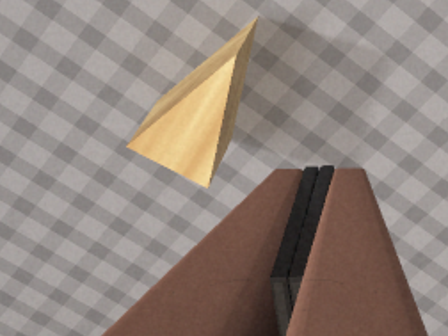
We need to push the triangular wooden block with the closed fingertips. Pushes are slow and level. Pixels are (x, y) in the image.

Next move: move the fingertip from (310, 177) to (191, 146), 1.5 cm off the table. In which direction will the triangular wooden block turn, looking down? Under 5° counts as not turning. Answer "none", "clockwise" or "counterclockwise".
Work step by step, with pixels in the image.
In the image, it goes mostly left.
The center of mass is at (202, 108).
The push's line passes below the center of mass.
Pushing left, below the center of mass, turns it clockwise.
Answer: clockwise
